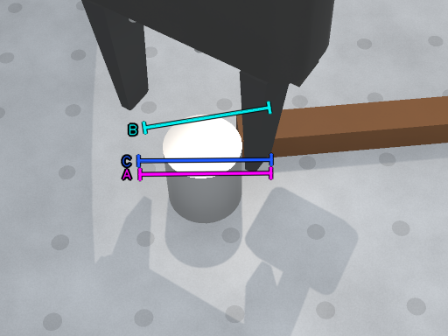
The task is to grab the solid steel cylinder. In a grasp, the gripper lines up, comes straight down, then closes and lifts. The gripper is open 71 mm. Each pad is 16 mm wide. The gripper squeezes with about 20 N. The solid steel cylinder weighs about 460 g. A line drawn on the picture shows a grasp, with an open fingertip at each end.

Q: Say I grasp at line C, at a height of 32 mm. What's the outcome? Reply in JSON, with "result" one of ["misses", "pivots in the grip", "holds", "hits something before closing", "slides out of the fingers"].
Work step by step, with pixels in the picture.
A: Open fingertips: [138, 160] and [271, 159]
Way in: clear.
The fingers overlap it by 12 mm from their tips.
Width at the pads: 41 mm
Once gripped, the pads press on it head-on.
Weight: about 460 g
Center of mass: [203, 169], 1 mm horizontally from the middle of where it's gripped
The pads can hold that.
Answer: {"result": "holds"}
